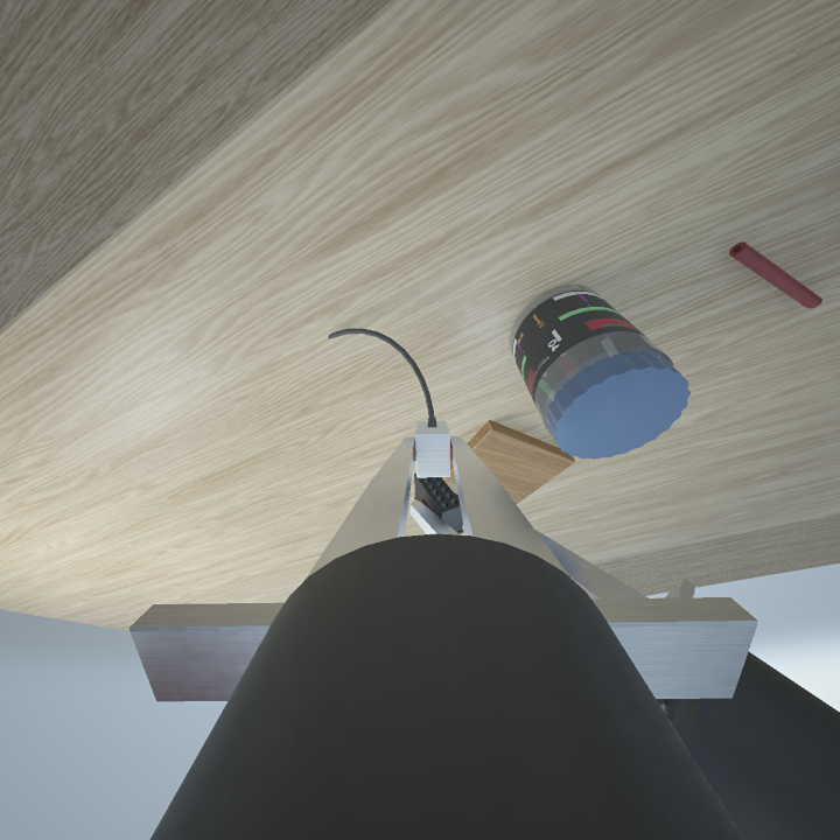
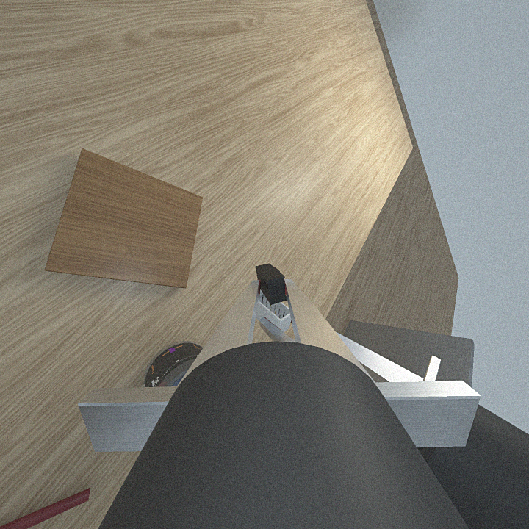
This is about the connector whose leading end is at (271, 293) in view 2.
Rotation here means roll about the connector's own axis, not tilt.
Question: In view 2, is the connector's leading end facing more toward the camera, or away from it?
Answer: Away
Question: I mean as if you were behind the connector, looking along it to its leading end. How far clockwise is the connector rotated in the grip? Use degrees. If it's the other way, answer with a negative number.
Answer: -18
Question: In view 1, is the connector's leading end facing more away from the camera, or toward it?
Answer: Toward
